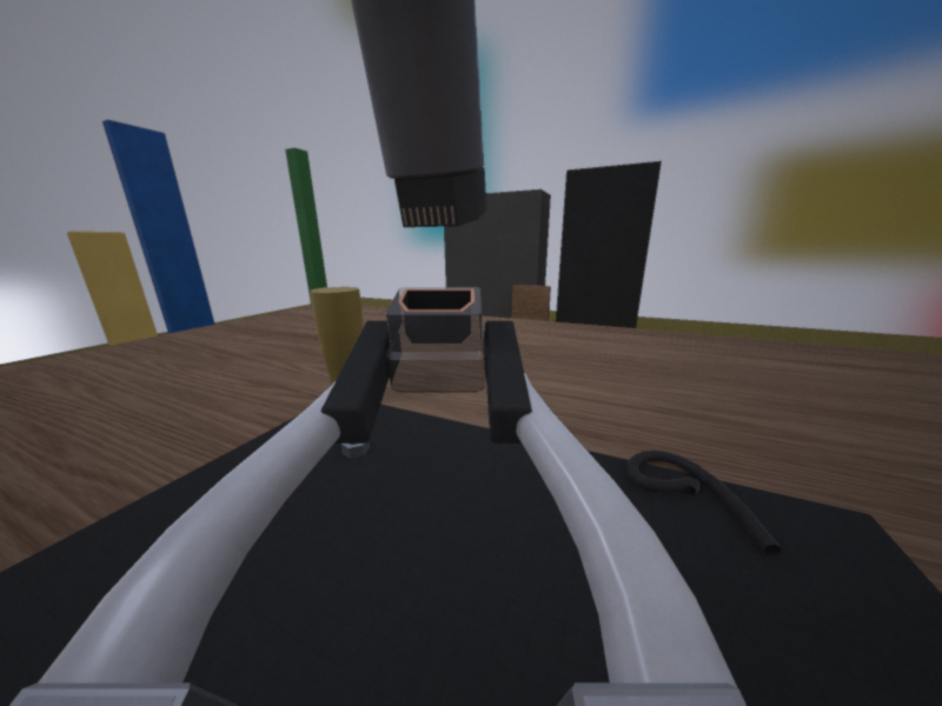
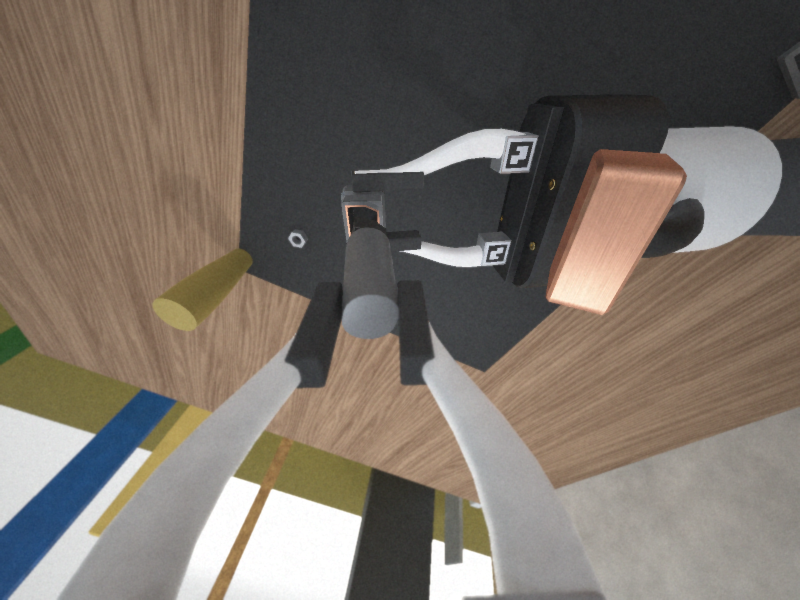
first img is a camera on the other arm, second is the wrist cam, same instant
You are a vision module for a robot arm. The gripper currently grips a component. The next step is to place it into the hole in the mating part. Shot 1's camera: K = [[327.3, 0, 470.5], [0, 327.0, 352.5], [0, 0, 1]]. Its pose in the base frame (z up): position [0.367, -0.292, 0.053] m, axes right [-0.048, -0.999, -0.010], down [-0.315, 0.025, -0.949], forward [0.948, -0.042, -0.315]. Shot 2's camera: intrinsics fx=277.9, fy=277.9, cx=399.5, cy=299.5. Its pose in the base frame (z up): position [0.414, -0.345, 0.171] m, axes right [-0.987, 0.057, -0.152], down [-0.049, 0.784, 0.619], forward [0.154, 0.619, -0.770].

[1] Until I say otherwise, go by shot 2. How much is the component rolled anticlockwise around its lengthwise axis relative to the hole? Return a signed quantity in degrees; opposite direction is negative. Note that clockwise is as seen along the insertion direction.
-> -16
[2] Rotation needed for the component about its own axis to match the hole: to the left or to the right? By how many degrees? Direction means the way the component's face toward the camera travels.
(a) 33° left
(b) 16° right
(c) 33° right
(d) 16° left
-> d
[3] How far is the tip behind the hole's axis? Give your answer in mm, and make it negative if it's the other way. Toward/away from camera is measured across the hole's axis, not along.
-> -2.8
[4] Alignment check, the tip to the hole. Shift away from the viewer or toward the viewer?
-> away
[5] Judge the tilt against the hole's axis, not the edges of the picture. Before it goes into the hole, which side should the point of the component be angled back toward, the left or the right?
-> It should be angled back toward the right.
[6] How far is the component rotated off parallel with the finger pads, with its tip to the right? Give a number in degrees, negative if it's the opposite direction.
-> -5
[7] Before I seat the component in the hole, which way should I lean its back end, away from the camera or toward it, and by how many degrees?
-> Toward the camera, by 4 degrees.
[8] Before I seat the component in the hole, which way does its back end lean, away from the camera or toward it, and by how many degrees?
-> Away from the camera, by 4 degrees.
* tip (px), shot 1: (441, 219)
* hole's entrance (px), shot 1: (436, 299)
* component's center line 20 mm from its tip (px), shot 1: (427, 113)
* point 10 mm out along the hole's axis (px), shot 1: (434, 262)
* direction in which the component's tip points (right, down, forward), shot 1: [0.09, 0.83, 0.55]
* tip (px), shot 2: (367, 237)
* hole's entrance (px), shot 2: (363, 224)
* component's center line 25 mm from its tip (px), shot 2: (368, 270)
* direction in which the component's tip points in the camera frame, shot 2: [-0.11, -0.68, 0.73]
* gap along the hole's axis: 20.7 mm
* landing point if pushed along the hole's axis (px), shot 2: (368, 219)
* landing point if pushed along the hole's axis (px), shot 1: (445, 303)
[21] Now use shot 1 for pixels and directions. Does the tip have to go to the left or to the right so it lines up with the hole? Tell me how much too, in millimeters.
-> left, 2.1 mm
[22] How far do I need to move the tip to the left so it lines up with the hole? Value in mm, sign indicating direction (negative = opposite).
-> 2.1
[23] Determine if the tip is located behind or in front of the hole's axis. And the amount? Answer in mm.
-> in front, 2.9 mm
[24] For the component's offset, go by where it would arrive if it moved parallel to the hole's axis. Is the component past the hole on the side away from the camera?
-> No
